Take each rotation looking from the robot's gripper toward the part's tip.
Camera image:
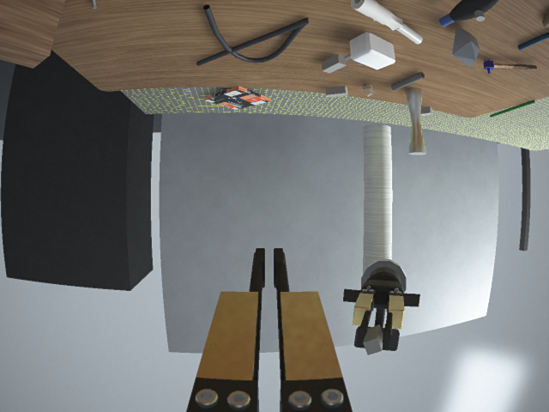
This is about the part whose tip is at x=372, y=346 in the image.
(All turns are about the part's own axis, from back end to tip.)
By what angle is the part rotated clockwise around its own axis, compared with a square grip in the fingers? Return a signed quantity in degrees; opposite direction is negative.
26
